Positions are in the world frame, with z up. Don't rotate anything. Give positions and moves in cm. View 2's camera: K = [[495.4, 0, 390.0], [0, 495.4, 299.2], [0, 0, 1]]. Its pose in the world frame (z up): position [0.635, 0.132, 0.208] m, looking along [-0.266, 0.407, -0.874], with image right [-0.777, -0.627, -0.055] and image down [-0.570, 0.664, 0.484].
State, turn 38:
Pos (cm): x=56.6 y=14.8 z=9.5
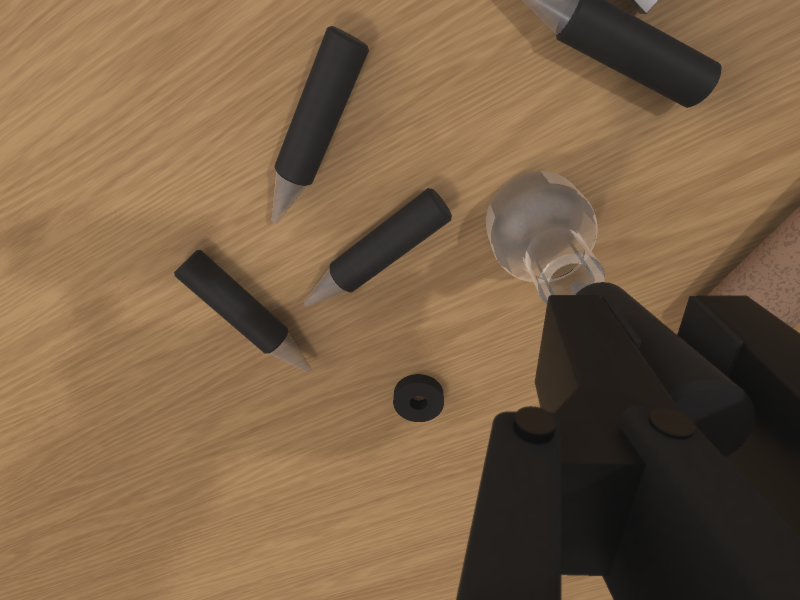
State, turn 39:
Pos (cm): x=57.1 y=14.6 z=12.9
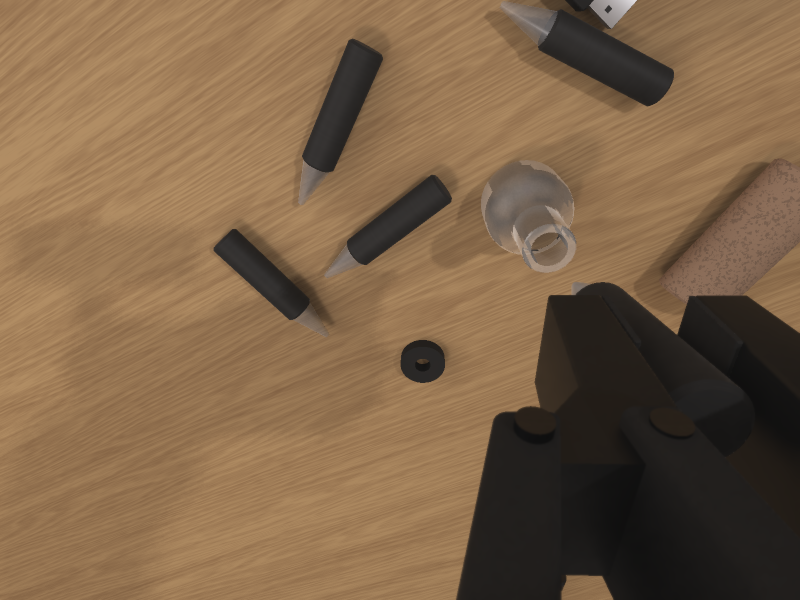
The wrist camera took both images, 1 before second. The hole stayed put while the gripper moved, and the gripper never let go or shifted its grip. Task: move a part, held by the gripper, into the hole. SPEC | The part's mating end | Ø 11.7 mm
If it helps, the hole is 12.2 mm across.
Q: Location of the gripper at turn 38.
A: x=56.6 y=14.8 z=9.5
